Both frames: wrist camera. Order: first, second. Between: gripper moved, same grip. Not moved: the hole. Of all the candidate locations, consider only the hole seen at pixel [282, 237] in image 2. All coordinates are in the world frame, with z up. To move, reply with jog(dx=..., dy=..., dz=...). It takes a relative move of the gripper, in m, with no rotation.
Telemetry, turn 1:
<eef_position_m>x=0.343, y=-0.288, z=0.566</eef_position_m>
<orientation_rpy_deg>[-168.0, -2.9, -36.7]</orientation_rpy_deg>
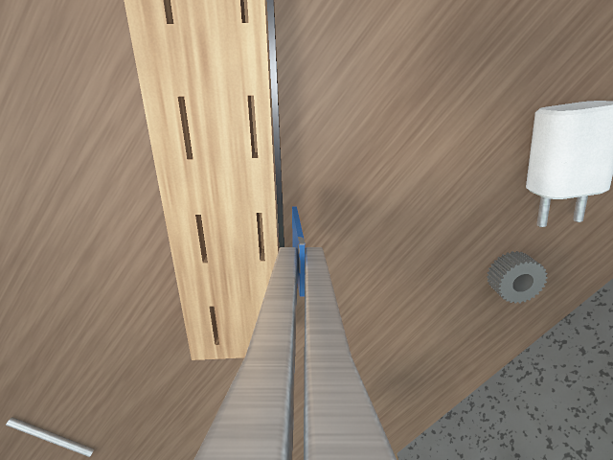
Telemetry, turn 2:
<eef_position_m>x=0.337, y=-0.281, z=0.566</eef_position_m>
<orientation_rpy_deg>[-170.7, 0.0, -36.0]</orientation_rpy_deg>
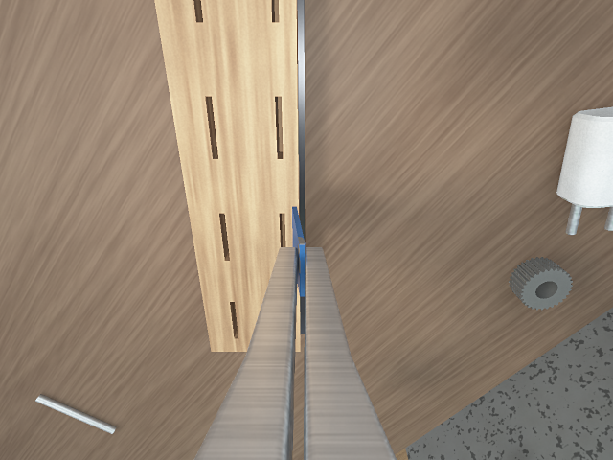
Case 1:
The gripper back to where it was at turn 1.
jog(dx=0.006, dy=-0.007, dz=0.000)
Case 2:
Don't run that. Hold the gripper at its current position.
jog(dx=0.000, dy=0.000, dz=0.000)
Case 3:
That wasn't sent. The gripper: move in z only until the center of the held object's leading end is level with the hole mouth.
jog(dx=0.000, dy=0.000, dz=-0.001)
